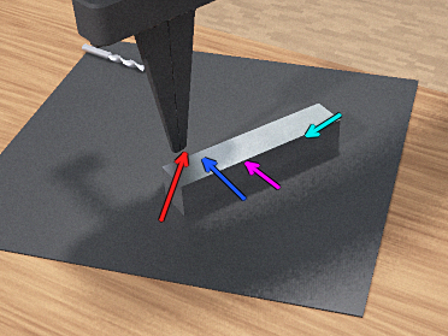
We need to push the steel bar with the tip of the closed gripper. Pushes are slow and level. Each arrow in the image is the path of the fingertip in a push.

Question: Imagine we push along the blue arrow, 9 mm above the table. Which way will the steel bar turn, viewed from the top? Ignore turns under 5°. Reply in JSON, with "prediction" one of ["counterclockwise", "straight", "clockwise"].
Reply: {"prediction": "clockwise"}
